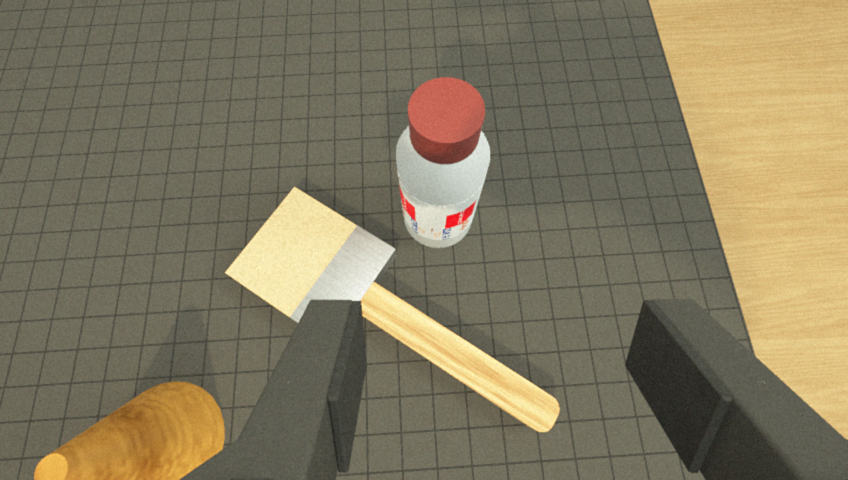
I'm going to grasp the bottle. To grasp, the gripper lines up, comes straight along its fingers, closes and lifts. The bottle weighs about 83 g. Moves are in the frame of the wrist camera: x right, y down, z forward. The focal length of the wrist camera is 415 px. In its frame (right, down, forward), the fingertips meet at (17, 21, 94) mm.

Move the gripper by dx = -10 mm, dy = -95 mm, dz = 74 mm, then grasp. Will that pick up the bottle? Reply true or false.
false

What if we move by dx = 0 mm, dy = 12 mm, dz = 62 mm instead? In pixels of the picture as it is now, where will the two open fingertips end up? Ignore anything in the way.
(388, 327) and (549, 327)

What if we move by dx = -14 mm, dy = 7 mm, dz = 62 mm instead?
(350, 316) and (513, 316)

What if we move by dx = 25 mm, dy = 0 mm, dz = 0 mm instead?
(474, 333) and (742, 333)

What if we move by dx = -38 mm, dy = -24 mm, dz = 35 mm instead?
(257, 232) and (453, 232)

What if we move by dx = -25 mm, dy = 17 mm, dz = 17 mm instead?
(281, 382) and (507, 382)

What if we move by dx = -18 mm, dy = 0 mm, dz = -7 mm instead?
(275, 342) and (565, 342)

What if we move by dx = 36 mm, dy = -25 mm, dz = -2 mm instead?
(523, 224) and (797, 224)
